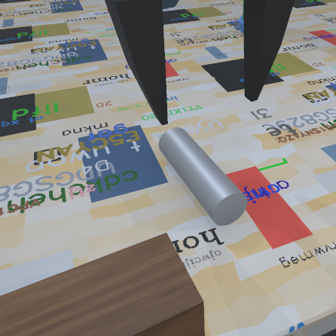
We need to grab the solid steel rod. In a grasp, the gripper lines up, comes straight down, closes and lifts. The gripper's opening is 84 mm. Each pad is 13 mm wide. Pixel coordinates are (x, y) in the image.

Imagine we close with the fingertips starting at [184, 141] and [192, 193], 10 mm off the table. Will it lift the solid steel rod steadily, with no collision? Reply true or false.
false
